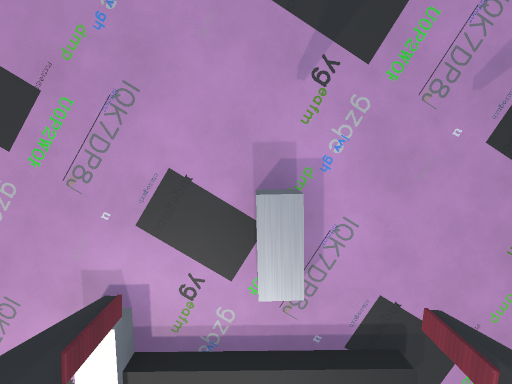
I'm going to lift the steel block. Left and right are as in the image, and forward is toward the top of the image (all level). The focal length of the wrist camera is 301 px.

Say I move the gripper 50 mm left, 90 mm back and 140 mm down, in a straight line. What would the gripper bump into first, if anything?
The hammer

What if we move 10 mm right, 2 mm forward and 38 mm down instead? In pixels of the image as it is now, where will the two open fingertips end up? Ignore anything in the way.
(177, 263) and (399, 273)

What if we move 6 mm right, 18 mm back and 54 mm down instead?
(179, 288) and (375, 297)
